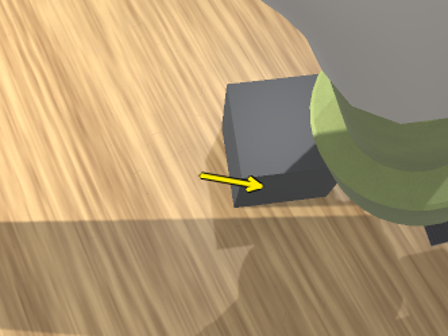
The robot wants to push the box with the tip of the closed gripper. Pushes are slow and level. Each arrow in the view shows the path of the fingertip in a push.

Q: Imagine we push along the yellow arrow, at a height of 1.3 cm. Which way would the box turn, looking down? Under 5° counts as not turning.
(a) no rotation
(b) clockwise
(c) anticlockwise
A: c
